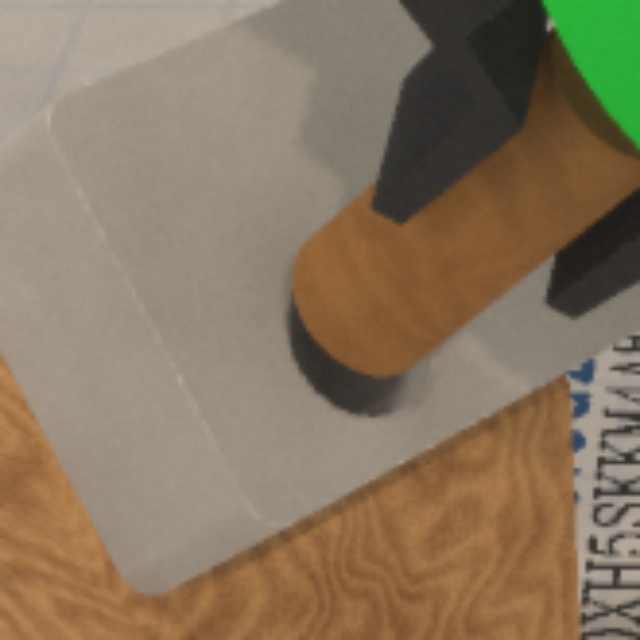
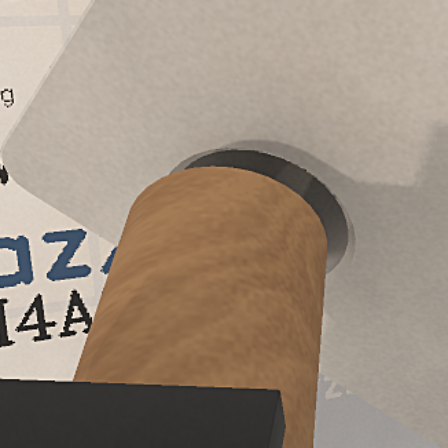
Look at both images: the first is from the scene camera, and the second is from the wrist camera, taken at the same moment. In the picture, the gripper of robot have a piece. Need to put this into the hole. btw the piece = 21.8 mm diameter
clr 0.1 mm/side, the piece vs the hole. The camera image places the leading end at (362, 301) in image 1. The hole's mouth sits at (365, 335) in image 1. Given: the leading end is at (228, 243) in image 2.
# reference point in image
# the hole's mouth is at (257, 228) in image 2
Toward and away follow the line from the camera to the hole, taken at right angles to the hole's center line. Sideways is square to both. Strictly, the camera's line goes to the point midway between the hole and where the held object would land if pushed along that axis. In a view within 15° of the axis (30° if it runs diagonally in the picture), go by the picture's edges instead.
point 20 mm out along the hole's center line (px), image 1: (440, 289)
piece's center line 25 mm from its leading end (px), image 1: (467, 214)
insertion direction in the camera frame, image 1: [-0.55, 0.33, 0.77]
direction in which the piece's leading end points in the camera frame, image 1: [-0.59, 0.47, 0.66]
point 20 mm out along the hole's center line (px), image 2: (202, 358)
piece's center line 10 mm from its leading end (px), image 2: (214, 313)
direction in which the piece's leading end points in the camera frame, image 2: [-0.02, -0.68, 0.73]
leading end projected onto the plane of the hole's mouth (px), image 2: (250, 195)
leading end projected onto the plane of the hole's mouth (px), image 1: (332, 319)
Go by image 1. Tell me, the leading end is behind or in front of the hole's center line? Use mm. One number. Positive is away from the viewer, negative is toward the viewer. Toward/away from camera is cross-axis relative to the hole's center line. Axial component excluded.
-3.3
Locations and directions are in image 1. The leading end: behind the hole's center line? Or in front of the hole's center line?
in front
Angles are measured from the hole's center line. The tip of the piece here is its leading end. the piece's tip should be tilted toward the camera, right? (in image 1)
no
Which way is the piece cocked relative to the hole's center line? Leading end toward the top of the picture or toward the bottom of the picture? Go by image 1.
down
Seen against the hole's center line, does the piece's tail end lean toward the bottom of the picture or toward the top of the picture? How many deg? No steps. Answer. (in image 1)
6° up
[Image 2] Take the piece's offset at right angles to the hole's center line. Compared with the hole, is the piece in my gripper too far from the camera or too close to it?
It's too close to the camera.
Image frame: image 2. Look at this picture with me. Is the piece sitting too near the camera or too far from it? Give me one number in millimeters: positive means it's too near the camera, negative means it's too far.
+4.6 mm
